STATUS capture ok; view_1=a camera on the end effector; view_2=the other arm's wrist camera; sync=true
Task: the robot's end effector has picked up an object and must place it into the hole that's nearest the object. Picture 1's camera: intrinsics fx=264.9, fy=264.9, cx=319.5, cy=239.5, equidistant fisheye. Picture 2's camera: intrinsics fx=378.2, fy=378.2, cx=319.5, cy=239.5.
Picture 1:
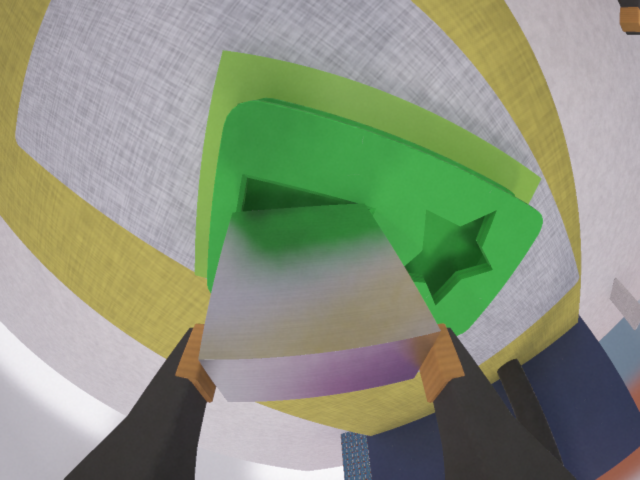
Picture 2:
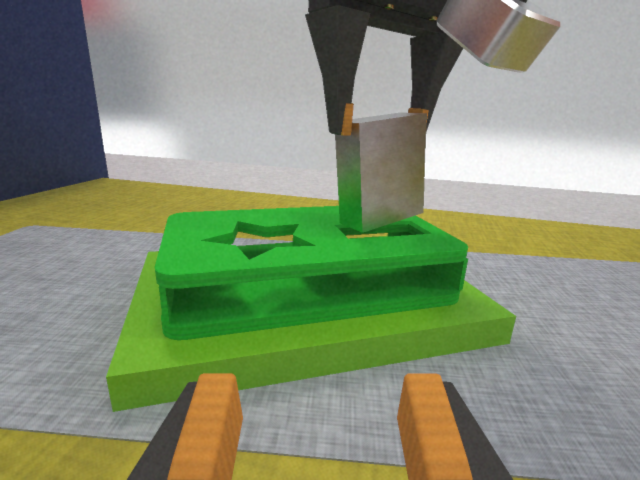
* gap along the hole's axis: 7.5 mm
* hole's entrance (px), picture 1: (302, 220)

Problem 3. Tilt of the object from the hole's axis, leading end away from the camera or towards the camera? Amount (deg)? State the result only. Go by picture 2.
away, 3 deg

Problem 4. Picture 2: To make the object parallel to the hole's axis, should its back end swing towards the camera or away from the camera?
away
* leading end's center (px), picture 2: (382, 217)
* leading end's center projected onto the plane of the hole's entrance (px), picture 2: (381, 228)
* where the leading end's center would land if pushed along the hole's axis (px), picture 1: (300, 224)

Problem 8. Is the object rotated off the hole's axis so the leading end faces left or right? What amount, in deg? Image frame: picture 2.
right, 6 deg

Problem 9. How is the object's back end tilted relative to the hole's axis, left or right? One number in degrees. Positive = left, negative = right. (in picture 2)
6
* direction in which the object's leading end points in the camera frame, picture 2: [0.07, 0.92, 0.38]
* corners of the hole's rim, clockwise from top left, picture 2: (337, 225), (409, 221), (428, 232), (351, 238)
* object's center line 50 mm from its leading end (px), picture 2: (381, 144)

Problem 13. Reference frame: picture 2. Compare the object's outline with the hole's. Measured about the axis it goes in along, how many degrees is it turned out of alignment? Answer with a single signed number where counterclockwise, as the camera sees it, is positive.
+17 degrees

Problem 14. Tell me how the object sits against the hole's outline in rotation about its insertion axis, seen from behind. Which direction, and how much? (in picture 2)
Counterclockwise, 17 degrees

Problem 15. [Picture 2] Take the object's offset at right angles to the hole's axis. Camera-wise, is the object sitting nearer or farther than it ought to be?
farther

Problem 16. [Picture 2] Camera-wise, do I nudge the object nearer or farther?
nearer
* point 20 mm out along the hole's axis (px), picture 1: (300, 244)
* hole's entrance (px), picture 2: (382, 229)
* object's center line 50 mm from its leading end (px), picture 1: (315, 326)

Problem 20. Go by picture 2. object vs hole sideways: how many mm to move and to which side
0.9 mm, right

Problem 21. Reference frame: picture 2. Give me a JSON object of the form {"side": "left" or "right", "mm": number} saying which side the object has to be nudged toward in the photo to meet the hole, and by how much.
{"side": "right", "mm": 0.9}
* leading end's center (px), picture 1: (300, 232)
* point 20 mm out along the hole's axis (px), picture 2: (385, 201)

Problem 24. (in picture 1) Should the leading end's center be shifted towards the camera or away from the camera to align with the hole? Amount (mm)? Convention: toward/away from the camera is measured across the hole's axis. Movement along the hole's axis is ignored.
towards, 2.0 mm

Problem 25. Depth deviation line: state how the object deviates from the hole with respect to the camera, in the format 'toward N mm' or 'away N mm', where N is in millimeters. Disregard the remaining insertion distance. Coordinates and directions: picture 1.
away 2.0 mm
